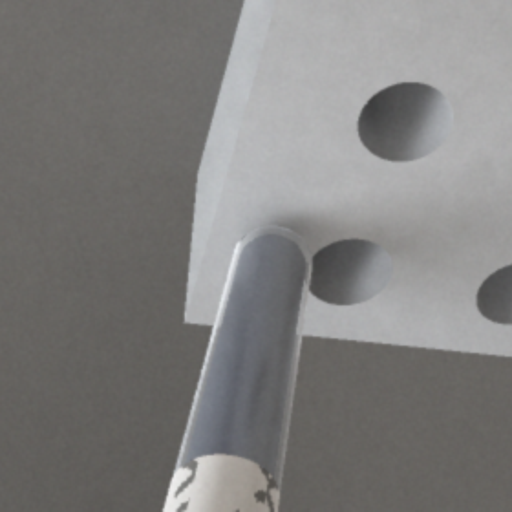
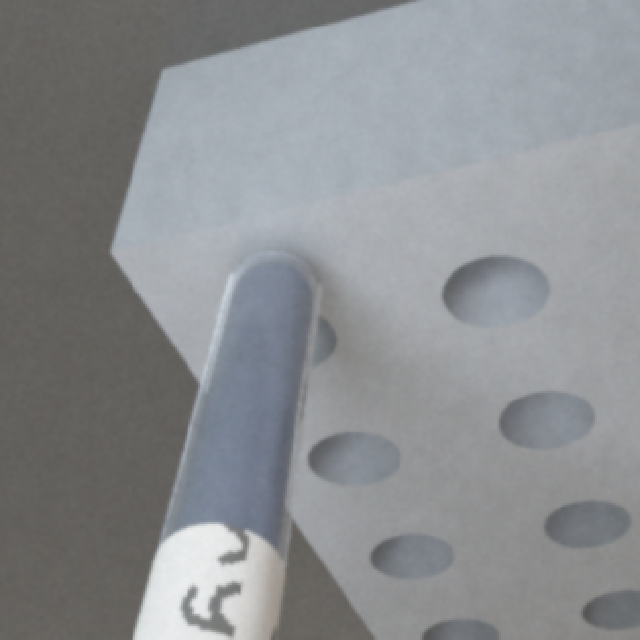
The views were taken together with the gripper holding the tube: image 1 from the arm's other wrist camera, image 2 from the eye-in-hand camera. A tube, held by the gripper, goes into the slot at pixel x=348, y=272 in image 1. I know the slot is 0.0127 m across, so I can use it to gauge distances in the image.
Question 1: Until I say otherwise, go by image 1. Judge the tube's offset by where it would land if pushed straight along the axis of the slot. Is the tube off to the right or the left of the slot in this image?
The left
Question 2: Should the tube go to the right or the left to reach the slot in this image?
The right
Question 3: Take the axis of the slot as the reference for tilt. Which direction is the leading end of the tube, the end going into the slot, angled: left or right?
right
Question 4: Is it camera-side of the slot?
Yes.
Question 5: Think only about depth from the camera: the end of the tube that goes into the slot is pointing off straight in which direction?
Away from the camera
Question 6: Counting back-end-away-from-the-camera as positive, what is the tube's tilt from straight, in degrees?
-4 degrees
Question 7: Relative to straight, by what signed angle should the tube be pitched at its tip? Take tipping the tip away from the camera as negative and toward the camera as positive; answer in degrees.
+4°
